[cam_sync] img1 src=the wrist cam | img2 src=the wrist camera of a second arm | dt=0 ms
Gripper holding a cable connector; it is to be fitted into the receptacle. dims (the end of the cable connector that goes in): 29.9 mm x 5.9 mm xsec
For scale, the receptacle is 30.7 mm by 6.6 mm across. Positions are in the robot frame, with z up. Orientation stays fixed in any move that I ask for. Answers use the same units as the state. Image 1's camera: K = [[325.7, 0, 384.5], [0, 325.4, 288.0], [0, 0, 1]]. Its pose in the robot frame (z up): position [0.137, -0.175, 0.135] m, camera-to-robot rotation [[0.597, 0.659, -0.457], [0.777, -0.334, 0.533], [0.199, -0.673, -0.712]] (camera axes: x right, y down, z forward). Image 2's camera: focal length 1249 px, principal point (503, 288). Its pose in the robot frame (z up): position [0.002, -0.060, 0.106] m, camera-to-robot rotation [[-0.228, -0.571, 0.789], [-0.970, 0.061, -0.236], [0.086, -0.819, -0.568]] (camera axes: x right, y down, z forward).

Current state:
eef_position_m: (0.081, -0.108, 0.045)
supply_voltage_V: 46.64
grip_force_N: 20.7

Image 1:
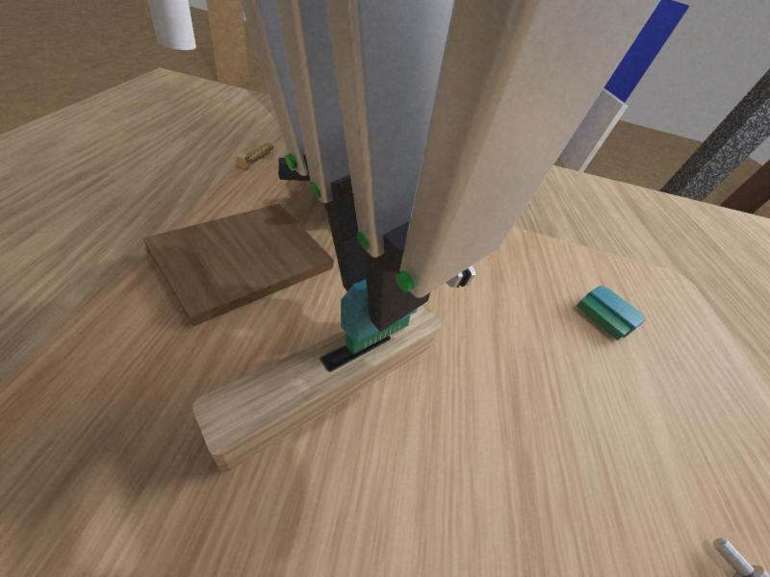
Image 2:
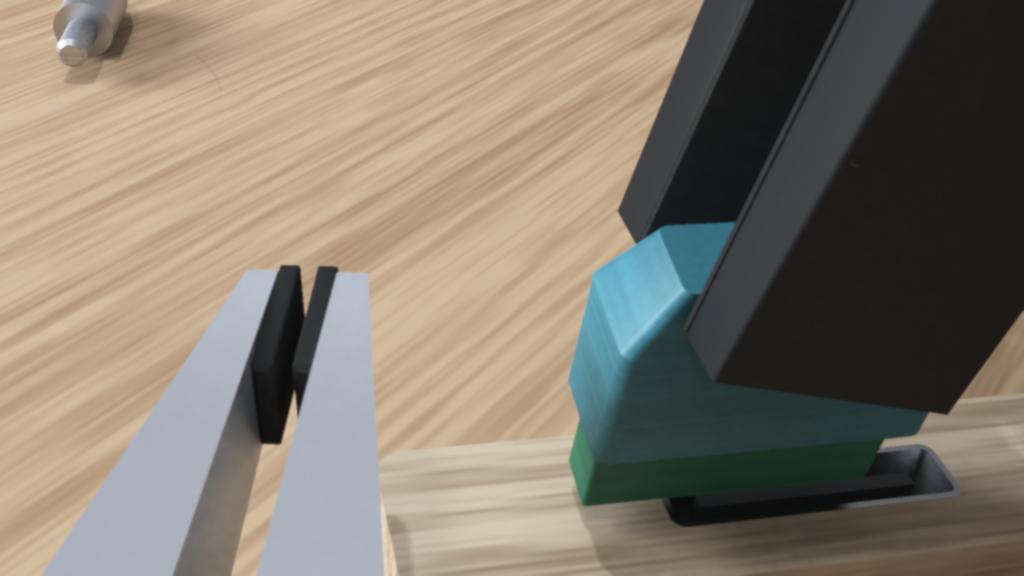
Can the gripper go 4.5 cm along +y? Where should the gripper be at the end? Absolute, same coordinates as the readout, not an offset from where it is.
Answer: (0.081, -0.063, 0.045)
